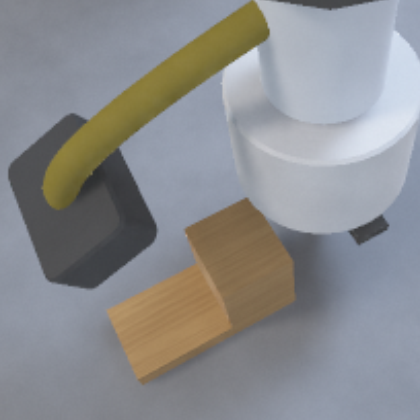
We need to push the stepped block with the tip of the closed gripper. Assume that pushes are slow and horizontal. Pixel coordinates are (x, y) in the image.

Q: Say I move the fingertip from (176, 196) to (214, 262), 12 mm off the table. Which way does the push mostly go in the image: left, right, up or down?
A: down

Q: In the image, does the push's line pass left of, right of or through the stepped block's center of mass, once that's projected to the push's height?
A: Through it

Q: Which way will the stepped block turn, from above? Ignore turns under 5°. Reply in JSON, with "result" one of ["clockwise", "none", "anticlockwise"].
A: {"result": "none"}
